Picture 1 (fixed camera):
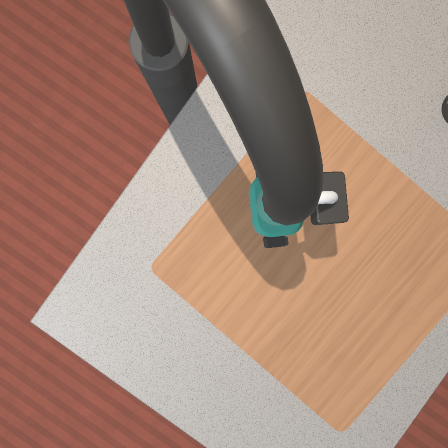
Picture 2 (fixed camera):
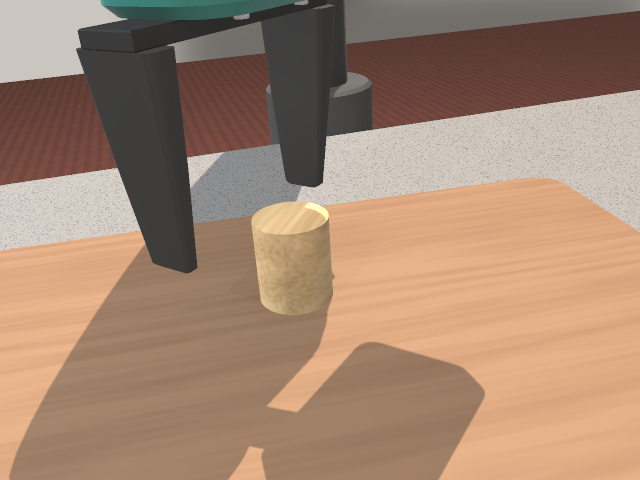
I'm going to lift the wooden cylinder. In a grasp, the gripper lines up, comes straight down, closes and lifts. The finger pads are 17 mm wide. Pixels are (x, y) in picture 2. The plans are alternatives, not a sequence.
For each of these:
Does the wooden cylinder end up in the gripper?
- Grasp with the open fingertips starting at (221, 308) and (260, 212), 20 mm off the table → No
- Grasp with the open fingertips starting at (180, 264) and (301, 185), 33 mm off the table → No
